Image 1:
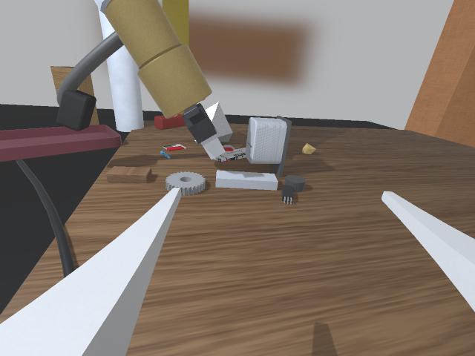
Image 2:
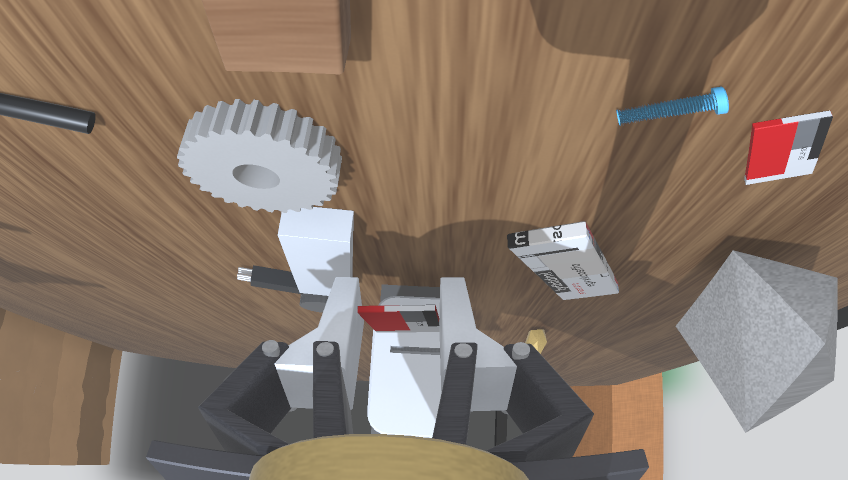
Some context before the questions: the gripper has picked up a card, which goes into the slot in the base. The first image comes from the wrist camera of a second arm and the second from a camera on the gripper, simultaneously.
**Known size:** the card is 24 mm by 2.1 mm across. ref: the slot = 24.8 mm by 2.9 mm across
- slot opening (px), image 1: (249, 144)
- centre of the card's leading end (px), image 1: (233, 148)
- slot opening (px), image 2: (420, 350)
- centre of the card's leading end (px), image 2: (408, 329)
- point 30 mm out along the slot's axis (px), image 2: (419, 338)
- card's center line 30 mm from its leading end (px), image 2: (396, 310)
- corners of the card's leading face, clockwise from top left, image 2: (376, 327), (441, 326), (441, 331), (376, 332)
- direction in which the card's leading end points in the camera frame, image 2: [0.09, 0.38, 0.92]
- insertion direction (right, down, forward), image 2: [0.00, 0.37, 0.93]
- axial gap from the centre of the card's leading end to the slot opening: 23.3 mm
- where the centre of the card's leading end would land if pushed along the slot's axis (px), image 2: (410, 340)
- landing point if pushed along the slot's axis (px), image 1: (249, 148)
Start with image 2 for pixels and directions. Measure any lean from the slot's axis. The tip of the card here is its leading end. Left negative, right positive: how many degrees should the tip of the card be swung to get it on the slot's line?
-5.3°
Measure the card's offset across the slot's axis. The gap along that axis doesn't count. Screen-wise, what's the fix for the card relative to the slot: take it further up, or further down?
Take it further down on the screen.
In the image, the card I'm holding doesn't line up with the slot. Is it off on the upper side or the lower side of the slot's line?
upper
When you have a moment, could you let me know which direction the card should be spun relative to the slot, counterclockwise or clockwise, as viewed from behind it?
Clockwise
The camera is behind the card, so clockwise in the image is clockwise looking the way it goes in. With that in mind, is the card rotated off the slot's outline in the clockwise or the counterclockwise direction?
It's rotated off in the counterclockwise direction.
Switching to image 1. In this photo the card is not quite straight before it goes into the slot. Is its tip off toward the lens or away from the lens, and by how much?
Away from the lens, 5.0°
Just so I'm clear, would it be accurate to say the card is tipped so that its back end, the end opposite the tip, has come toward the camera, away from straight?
Yes
